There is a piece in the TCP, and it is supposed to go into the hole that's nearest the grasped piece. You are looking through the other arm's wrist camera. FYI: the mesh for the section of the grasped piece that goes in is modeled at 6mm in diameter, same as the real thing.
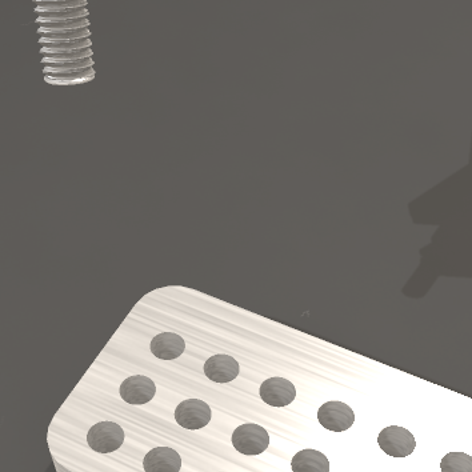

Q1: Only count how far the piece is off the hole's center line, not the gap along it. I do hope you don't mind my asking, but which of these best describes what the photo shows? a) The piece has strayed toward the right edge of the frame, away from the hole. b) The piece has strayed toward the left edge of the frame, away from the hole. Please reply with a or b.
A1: a

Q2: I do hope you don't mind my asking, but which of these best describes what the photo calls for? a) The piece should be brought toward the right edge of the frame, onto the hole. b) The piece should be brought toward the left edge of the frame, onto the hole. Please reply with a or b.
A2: b

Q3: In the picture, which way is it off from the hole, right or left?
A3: right

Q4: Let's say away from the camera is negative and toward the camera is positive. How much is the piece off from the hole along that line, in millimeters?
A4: -2 mm

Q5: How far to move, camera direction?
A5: 2 mm toward the camera.

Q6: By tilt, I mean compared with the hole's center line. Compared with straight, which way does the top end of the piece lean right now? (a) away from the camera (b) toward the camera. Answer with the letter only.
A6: a

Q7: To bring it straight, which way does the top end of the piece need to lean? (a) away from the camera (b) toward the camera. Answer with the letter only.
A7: b

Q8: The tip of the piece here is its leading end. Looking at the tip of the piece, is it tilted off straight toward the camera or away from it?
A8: Toward
